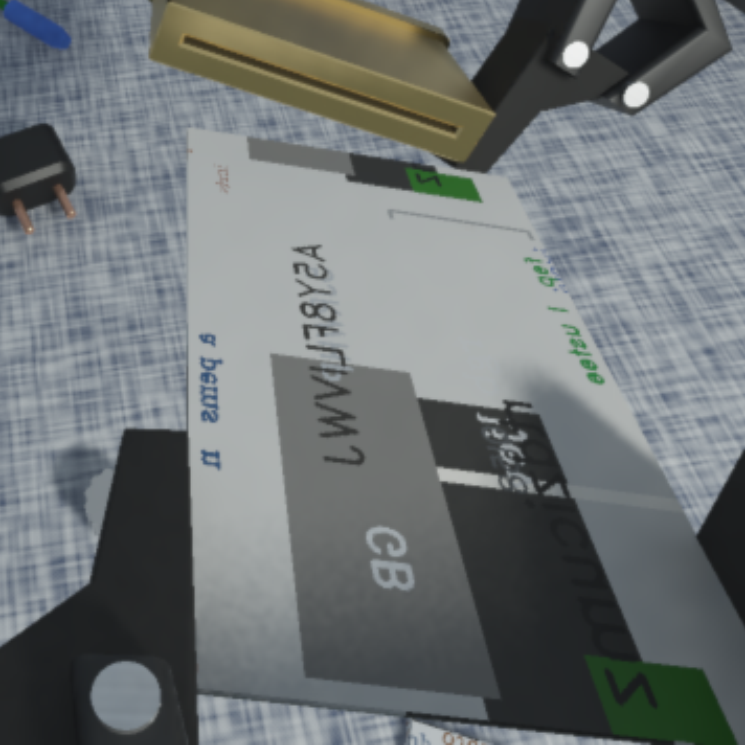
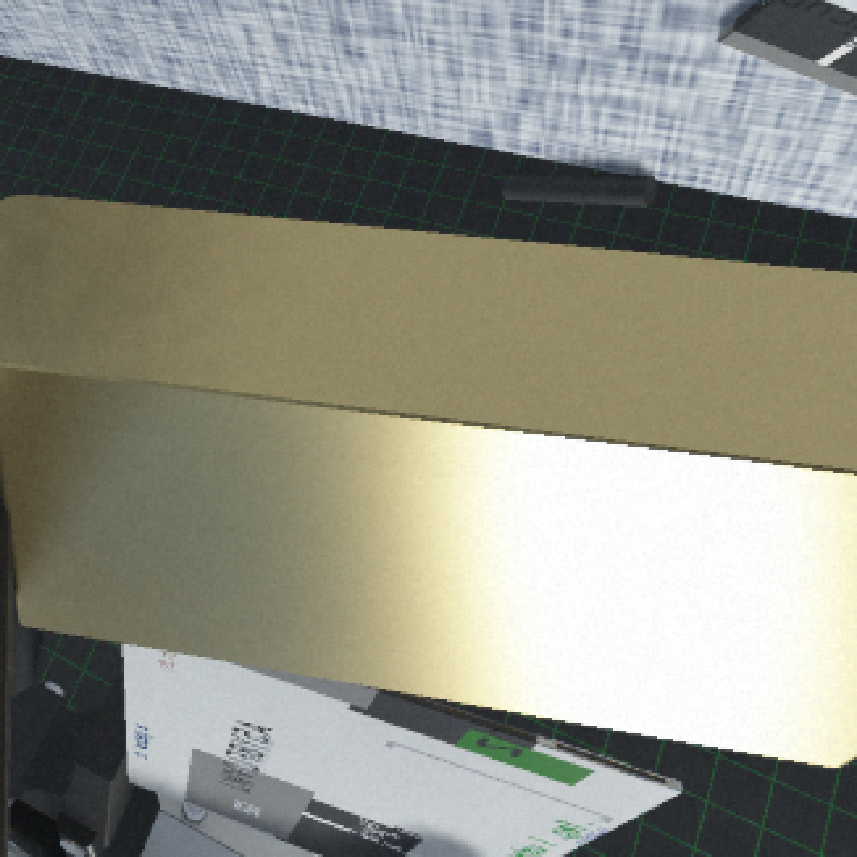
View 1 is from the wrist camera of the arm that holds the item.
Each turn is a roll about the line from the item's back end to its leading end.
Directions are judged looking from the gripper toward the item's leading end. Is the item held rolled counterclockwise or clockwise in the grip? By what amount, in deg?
Clockwise, 8°

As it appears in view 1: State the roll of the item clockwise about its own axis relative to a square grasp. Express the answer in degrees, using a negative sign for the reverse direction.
8

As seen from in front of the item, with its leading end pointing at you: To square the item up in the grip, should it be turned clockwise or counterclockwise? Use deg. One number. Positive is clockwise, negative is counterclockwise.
8

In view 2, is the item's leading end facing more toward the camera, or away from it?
Toward
